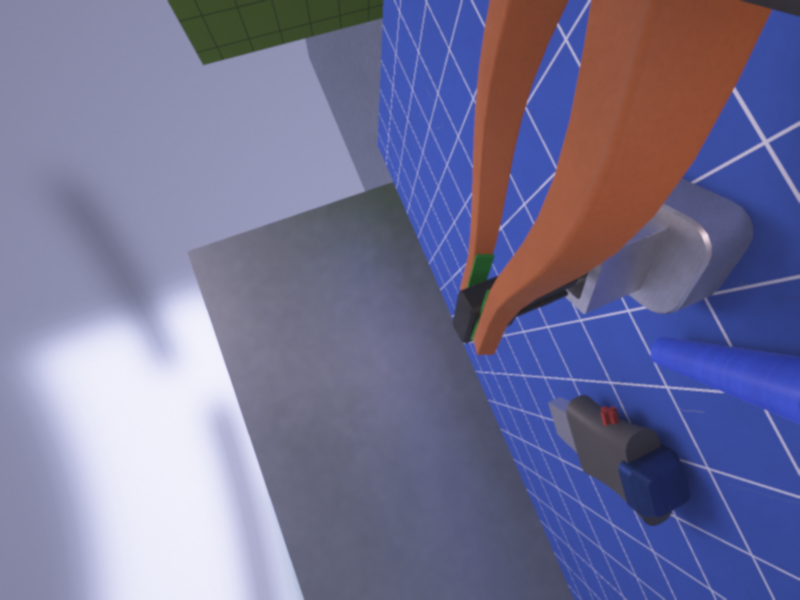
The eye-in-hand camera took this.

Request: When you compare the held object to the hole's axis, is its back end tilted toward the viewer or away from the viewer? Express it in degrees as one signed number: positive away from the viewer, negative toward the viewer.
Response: 0
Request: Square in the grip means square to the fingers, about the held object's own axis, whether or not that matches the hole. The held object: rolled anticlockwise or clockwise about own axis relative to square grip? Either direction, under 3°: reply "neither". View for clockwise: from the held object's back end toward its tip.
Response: Clockwise
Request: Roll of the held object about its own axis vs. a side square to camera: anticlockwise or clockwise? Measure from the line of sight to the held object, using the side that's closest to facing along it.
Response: Anticlockwise
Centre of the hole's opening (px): [577, 272]
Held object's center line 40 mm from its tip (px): [471, 315]
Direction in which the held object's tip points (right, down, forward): [0.92, -0.36, 0.15]
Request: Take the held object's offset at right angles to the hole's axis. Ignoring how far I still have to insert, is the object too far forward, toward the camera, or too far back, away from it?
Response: It's too far forward.
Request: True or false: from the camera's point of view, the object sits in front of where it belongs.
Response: True
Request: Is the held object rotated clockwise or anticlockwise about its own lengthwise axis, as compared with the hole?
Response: Clockwise
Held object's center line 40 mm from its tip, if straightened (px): [471, 315]
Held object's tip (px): [570, 274]
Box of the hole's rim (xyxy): [564, 241, 594, 301]
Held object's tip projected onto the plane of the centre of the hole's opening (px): [585, 268]
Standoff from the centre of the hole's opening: 6 mm
